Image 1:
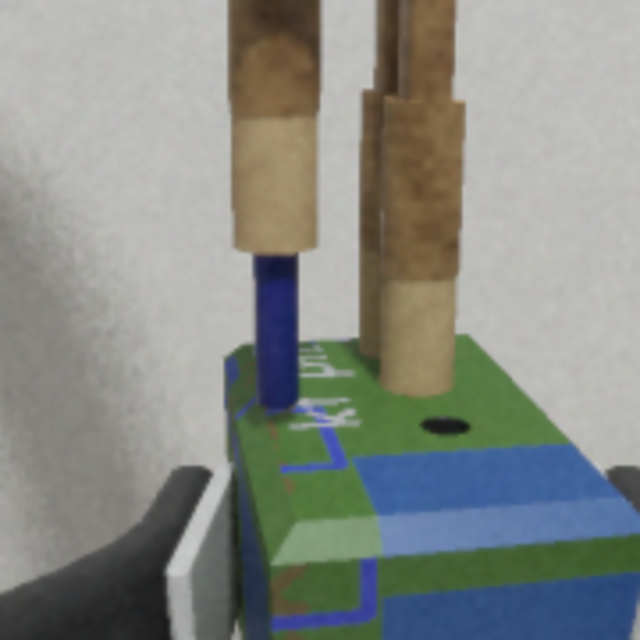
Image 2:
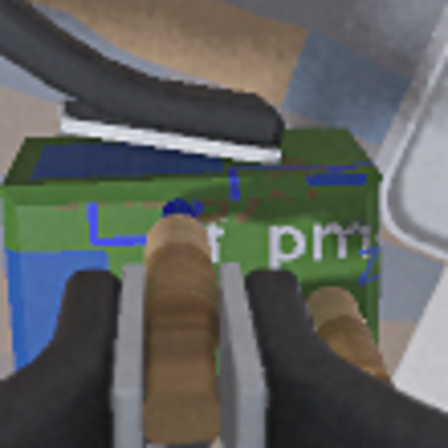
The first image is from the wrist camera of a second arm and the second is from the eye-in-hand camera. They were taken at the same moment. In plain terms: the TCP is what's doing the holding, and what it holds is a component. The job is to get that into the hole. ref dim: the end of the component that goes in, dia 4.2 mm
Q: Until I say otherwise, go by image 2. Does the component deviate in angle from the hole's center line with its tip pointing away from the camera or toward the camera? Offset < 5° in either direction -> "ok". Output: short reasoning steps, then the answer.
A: If it were straight, the component would be seen about 15° from end-on
It's seen about 15° from end-on
Its tail end leans 15 - 15 = 0°
=> ok

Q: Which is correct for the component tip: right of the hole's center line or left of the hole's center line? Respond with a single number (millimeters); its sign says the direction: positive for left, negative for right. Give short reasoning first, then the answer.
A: Tip at [177, 213], hole at [154, 319]
Gap along the axis ≈ 2.1 mm
Pushed straight in, it lands at [177, 209]
Its miss has a component of 24.9 px right
Scale that way ≈ 7.35 px/mm
Offset = 24.9 / 7.35 = 3.4 mm
=> -3.4

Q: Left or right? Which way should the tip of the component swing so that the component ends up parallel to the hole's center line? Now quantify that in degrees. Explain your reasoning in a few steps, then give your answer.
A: Tip at [177, 213]
50 mm back along its center line: [180, 348]
If it were straight, that would be at [185, 351]
The difference has a component of 5.1 px left
At about 10.64 px/mm, that's 5.1 / 10.64 = 0.5 mm
Its tail end leans asin(0.5 / 50) = 1° that way, so its tip points right
=> 1° left

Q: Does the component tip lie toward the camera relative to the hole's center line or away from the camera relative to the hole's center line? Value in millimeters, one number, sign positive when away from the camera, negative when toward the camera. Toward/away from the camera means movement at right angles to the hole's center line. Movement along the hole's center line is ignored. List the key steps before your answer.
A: Image 2: tip at [177, 213], hole at [154, 319]
Image 1: tip at [278, 401], hole at [445, 425]
Let g be the gap along the axis, d the offset away from image 2's camera, and s the offset to the right in image 2
s ≈ 3.4 mm
In image 2 it looks -14.2 mm out along the axis: 0.34 g + 0.94 d - 0.03 s = -14.2
In image 1 it looks 1.6 mm out along the axis: 0.93 g + 0.09 d + 0.35 s = 1.6
Solving: g = 2.0 mm, d = -15.7 mm
=> -15.7
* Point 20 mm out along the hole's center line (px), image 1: [454, 220]
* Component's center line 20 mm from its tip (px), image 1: [275, 194]
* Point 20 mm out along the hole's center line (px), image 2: [154, 374]
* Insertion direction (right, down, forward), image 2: [-0.02, -0.31, 0.95]
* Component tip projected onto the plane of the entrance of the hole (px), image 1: [278, 421]

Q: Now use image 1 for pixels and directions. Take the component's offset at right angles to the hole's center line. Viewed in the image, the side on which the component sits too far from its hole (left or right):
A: Left

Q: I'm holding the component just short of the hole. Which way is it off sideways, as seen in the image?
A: Left.
